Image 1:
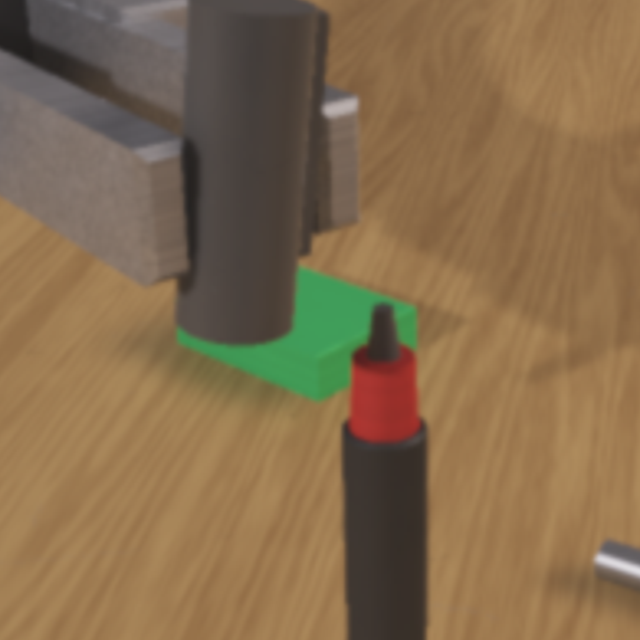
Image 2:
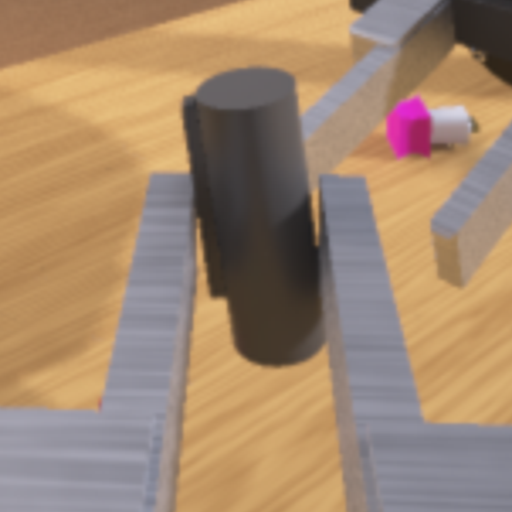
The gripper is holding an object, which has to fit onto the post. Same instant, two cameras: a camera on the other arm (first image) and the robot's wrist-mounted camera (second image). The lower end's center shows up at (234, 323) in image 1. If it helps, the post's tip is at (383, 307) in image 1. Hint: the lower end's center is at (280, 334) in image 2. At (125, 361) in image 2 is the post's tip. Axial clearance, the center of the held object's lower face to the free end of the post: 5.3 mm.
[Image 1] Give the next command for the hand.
Swing the object's back end 6 degrees left and 3 degrees to the near side, pivoting on its lower end. Move the object 20.3 mm right and 14.7 mm to the far side. Then slide it straight on.
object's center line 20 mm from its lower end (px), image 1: (242, 176)
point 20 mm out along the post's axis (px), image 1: (381, 173)
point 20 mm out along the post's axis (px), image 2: (120, 248)
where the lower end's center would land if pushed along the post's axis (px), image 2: (280, 364)
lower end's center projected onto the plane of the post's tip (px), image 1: (236, 359)
